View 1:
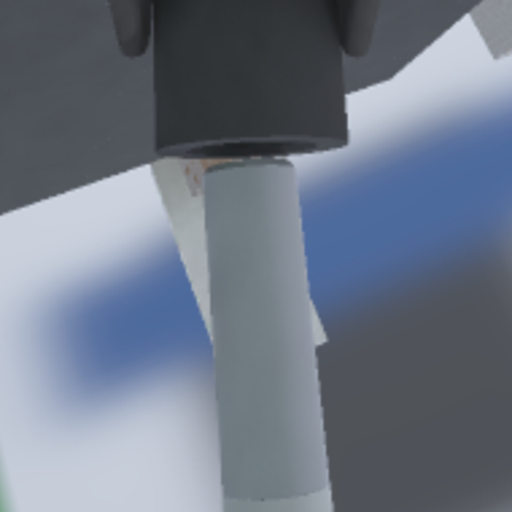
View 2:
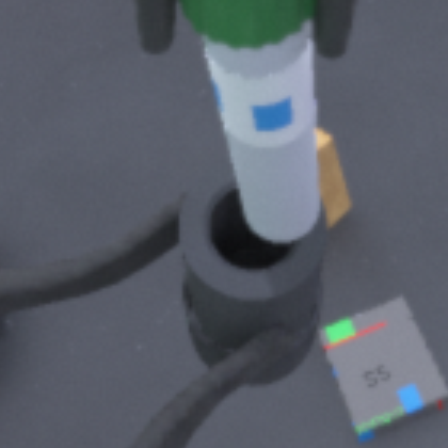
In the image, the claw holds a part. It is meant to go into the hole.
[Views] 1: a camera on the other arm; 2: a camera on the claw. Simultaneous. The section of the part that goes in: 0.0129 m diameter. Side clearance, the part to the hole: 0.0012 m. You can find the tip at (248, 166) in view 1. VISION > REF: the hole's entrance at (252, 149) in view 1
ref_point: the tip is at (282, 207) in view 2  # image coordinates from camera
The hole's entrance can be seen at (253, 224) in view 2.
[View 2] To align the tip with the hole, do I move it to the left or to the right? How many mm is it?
Left, 4.8 mm
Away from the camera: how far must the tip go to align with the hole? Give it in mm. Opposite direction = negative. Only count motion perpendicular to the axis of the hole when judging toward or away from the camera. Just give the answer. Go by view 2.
-2.6
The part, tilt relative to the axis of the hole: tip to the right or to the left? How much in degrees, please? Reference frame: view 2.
Right, 4.7°
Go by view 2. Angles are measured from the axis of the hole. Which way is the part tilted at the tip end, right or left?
Right
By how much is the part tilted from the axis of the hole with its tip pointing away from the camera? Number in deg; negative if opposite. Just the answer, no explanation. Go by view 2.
0.5
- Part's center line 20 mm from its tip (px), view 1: (261, 324)
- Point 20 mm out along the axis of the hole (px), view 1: (259, 313)
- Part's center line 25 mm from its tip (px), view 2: (273, 144)
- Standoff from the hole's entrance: 1.7 mm
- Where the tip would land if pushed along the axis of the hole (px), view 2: (281, 210)
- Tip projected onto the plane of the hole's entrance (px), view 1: (247, 153)
